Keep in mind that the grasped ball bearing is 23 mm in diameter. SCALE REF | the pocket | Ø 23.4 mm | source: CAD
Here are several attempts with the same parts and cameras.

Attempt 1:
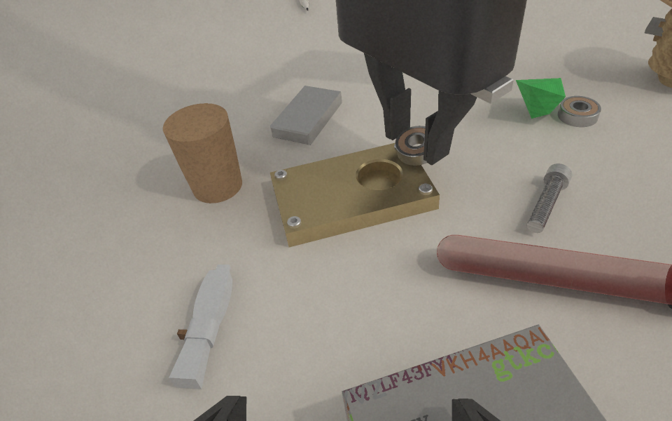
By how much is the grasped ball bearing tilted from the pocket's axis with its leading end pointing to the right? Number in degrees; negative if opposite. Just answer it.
8.8

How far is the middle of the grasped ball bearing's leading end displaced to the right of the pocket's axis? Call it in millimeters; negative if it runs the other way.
20.9
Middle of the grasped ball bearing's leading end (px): (417, 149)
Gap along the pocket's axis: 3.7 mm

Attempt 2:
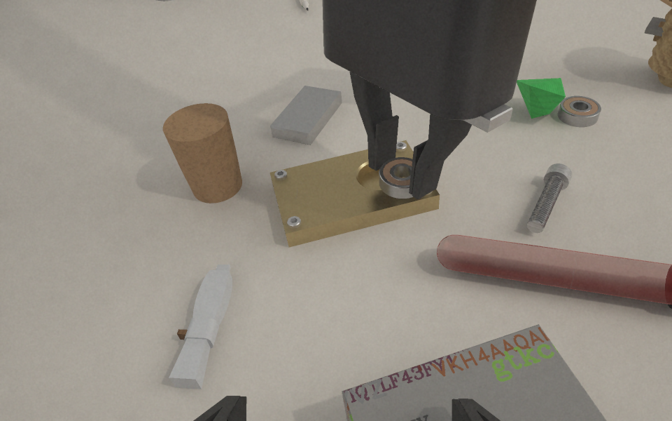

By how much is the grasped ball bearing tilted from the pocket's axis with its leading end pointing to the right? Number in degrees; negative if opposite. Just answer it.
-2.9

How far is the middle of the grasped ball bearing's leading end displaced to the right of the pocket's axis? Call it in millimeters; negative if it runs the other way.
11.6
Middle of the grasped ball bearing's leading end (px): (401, 182)
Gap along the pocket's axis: 6.5 mm
